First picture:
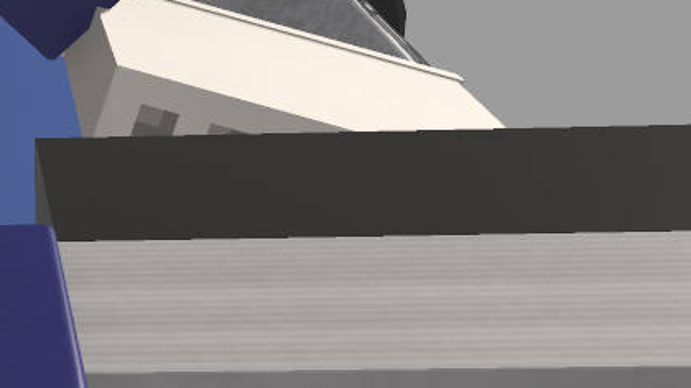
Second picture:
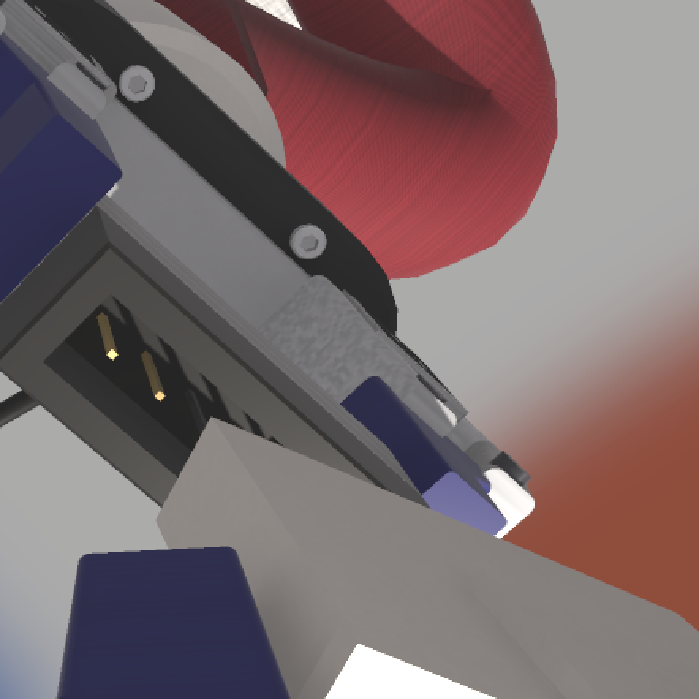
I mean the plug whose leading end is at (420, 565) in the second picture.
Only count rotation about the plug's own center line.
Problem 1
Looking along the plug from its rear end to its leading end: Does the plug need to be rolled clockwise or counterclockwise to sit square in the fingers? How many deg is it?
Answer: 29° counterclockwise
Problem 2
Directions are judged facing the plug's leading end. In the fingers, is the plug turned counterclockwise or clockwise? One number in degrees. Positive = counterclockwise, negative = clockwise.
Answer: 29
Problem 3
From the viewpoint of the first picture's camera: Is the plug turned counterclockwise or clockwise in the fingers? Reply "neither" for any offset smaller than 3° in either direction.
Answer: counterclockwise
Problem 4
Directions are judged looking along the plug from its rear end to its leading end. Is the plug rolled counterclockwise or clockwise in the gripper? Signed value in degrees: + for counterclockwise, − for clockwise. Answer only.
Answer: -29
